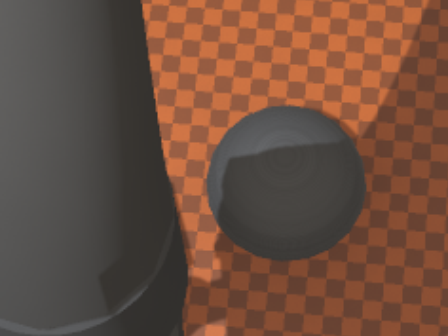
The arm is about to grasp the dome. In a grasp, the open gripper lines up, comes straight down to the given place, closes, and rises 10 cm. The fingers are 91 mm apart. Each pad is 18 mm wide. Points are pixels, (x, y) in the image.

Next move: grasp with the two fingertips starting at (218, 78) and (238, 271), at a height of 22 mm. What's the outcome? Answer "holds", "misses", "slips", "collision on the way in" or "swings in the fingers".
slips
